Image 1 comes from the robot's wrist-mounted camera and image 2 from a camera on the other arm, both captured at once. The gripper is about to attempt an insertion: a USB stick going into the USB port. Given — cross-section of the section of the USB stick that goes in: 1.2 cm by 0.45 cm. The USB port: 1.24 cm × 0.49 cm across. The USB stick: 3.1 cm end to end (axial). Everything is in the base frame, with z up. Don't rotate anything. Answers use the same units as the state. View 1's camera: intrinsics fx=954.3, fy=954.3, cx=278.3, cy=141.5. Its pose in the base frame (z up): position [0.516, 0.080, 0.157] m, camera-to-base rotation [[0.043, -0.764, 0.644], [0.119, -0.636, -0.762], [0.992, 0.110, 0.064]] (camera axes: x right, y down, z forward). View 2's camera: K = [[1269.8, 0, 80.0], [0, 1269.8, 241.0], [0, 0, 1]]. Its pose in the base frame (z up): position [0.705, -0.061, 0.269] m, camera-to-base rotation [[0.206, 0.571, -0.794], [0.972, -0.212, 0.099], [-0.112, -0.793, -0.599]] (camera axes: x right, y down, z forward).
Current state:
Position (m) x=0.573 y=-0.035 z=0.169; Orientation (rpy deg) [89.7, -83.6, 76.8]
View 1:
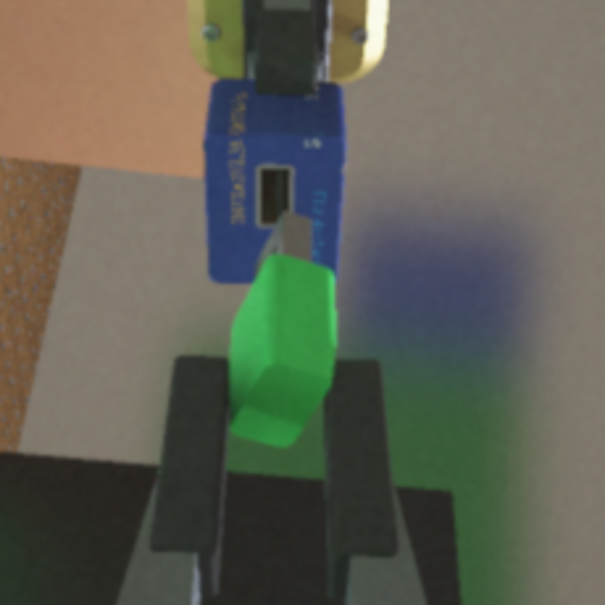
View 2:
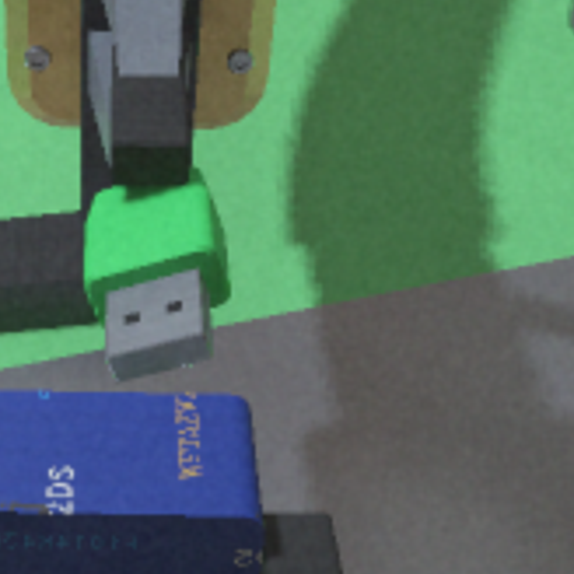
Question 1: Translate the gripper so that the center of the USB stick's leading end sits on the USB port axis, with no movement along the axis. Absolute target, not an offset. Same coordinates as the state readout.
x=0.572 y=-0.039 z=0.168
